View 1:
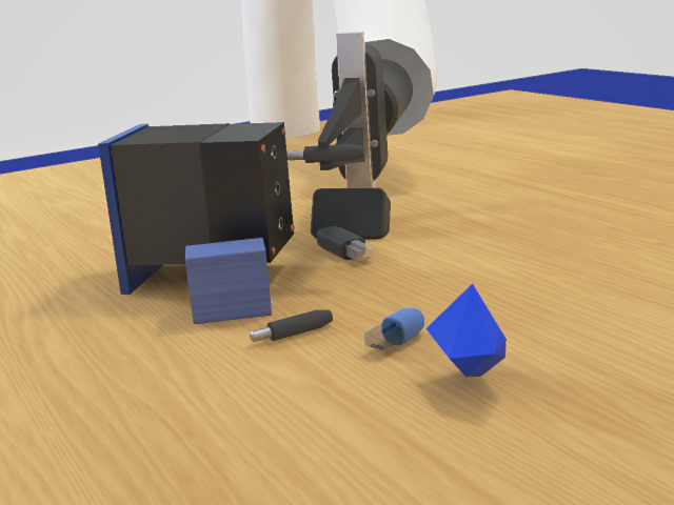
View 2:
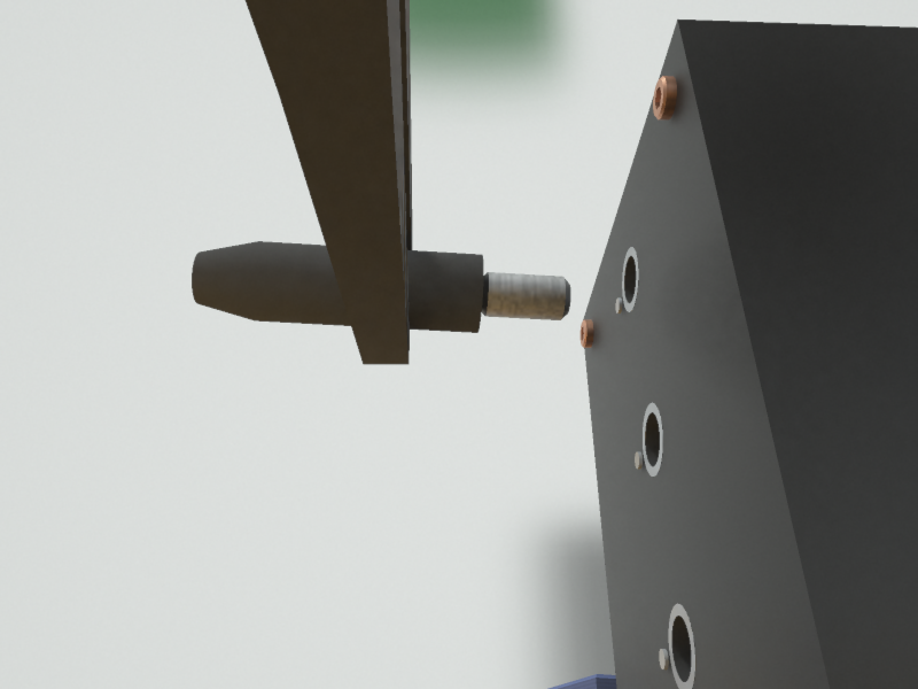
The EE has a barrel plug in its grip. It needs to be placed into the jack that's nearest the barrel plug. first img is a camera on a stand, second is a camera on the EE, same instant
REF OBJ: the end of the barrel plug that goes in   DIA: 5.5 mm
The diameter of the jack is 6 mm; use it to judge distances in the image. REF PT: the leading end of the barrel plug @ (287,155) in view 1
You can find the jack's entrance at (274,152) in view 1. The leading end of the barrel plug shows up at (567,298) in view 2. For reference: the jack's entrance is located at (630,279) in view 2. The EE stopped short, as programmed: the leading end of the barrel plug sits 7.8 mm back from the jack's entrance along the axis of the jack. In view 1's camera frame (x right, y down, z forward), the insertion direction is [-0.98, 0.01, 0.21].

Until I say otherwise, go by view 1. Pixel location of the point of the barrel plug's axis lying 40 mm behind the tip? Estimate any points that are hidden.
(355,152)

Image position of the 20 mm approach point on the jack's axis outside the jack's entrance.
(307,150)

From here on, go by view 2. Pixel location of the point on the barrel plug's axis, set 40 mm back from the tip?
(242,280)

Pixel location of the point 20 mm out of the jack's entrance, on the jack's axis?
(470,275)

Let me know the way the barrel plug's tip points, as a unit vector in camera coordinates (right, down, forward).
[1.00, 0.05, 0.05]

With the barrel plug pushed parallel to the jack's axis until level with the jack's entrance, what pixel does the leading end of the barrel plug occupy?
(630,300)

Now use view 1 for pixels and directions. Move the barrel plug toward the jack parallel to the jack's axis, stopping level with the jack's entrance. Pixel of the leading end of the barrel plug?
(274,156)

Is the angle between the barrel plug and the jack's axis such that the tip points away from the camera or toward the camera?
toward

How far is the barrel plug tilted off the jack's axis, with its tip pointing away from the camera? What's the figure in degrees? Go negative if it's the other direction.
-2

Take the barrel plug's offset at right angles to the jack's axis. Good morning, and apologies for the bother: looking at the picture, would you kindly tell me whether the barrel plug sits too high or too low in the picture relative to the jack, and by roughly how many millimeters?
Too low, by 2.5 mm

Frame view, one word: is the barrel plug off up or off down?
down

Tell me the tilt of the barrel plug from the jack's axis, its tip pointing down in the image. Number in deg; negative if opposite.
1

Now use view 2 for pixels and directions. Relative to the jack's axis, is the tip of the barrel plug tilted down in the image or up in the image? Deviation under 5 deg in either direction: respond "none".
none

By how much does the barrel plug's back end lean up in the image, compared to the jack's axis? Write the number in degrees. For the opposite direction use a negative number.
2

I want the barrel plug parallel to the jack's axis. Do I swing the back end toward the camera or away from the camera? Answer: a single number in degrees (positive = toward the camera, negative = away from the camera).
-1
